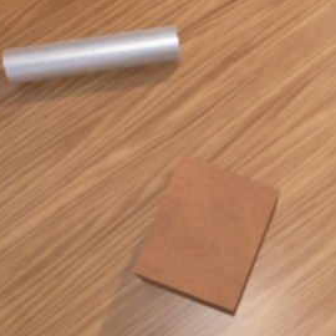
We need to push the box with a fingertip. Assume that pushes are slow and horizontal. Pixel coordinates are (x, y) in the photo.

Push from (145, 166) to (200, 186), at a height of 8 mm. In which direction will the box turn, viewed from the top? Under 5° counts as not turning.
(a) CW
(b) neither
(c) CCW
a
